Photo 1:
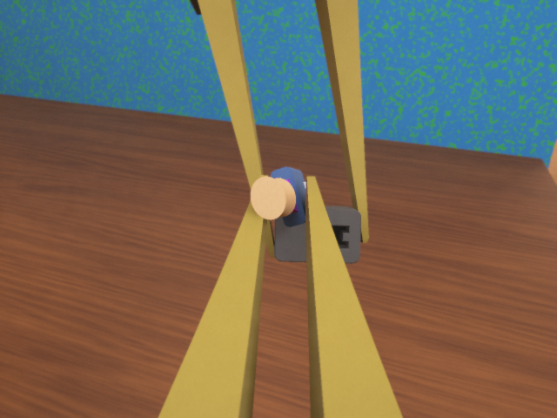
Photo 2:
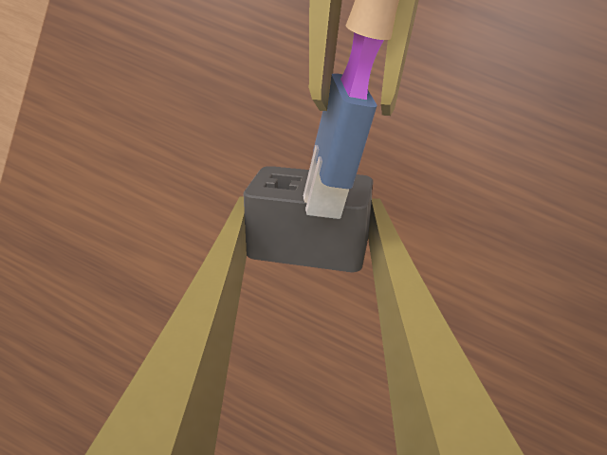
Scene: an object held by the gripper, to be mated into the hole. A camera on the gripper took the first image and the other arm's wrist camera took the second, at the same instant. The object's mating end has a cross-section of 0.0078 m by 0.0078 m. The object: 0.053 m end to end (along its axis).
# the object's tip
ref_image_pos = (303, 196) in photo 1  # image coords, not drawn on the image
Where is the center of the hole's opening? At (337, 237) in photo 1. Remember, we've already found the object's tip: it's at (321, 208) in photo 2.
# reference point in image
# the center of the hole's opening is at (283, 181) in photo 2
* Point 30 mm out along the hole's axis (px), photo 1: (348, 249)
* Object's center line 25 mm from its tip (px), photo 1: (290, 196)
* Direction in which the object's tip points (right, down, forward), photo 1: [0.23, -0.03, 0.97]
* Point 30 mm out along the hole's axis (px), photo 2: (282, 62)
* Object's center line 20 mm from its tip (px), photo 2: (342, 127)
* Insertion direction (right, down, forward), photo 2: [-0.01, 0.87, 0.49]
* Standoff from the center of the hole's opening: 1.1 mm
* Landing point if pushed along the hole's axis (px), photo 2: (320, 212)
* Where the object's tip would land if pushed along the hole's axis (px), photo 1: (303, 196)

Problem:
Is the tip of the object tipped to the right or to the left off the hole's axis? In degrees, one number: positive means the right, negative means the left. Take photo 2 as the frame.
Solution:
-11

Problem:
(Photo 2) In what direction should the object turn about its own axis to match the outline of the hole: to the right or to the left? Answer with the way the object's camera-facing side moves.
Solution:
Left

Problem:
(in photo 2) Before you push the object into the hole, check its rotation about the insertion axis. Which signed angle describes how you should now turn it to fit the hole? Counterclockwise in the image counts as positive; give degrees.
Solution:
-18°

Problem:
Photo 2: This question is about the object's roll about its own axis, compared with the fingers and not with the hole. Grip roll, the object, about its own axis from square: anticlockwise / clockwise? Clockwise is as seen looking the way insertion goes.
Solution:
Anticlockwise

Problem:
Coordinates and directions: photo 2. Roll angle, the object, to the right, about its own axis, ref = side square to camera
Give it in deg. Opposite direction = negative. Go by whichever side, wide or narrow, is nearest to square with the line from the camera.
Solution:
15

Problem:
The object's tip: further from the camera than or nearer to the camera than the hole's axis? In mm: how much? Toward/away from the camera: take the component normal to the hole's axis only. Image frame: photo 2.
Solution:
16.7 mm nearer

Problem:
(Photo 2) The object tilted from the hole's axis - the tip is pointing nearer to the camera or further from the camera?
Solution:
Further

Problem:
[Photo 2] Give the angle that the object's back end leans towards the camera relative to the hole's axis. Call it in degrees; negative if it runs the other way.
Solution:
4

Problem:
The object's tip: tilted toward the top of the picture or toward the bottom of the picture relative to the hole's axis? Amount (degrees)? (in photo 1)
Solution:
2° down

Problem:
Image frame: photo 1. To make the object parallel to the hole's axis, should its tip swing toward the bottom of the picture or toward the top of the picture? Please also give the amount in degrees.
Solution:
2° up

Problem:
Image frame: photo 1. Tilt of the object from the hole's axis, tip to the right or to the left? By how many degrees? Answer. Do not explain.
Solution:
12° right
